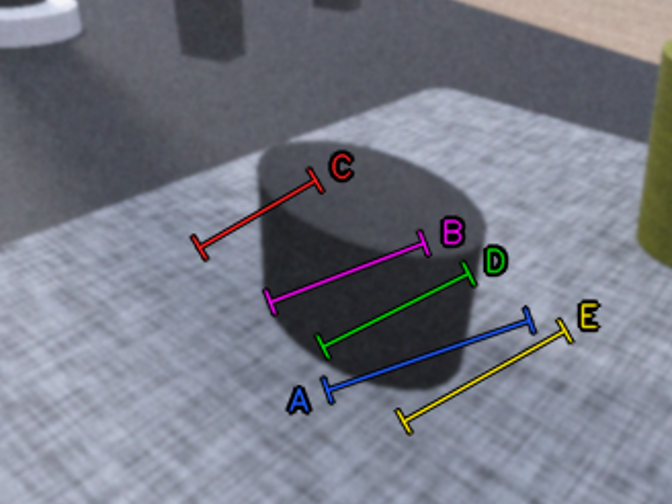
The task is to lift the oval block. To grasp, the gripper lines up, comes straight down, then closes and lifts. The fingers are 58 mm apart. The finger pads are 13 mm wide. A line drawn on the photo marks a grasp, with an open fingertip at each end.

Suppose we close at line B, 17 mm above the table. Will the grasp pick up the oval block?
Yes
